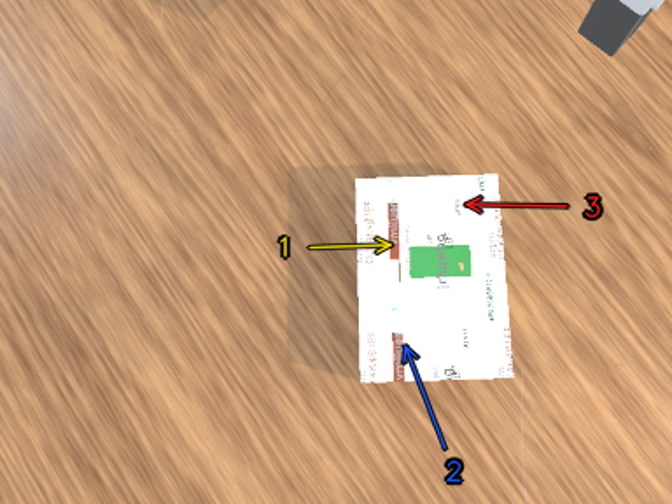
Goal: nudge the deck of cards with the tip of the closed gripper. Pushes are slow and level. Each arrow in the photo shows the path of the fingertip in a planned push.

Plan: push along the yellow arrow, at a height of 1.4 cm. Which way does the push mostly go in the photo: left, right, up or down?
right

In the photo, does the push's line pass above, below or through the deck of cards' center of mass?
Above it

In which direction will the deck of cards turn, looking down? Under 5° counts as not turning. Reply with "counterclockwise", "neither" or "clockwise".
clockwise
